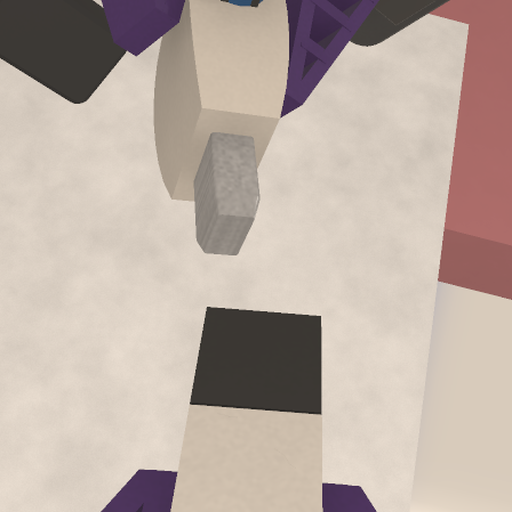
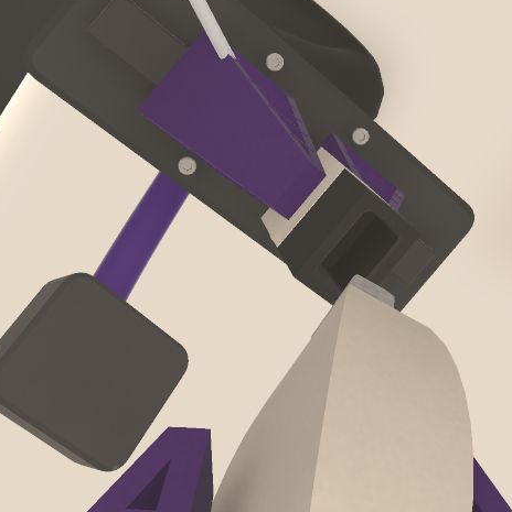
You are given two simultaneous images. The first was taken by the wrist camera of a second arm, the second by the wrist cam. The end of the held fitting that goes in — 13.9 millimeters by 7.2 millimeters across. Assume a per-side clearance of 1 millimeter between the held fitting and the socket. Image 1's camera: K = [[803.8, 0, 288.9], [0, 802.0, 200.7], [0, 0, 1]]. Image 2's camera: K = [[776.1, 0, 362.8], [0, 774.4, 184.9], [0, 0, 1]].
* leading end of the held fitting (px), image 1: [228, 235]
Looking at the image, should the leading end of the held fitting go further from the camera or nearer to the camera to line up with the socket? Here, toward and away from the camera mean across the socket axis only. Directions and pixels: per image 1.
further
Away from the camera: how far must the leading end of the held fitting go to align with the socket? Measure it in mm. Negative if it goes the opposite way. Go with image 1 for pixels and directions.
4.3
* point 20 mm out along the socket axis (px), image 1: [266, 278]
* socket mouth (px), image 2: [358, 255]
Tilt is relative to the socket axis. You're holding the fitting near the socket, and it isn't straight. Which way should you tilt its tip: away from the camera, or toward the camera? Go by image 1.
toward
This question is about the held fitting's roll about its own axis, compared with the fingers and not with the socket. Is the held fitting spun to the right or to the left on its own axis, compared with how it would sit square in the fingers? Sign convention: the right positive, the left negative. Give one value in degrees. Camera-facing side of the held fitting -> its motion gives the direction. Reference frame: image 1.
-26
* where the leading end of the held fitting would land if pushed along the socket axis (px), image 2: [317, 254]
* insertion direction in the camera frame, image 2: [-0.29, -0.26, 0.92]
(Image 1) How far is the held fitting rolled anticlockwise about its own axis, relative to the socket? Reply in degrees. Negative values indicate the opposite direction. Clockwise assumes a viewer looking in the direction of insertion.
12
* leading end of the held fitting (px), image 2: [353, 307]
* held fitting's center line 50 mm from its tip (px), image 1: [212, 19]
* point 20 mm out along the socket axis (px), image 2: [393, 297]
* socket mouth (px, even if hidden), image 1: [259, 371]
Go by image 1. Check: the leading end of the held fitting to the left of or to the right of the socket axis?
left
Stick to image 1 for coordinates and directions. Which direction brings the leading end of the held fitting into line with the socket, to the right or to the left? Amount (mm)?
right, 6.7 mm
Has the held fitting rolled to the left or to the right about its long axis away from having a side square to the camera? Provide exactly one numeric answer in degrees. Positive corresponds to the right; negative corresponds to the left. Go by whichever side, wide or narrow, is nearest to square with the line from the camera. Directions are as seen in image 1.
17
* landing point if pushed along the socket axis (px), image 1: [211, 342]
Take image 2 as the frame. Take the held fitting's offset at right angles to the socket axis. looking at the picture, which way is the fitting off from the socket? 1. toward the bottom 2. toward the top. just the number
2
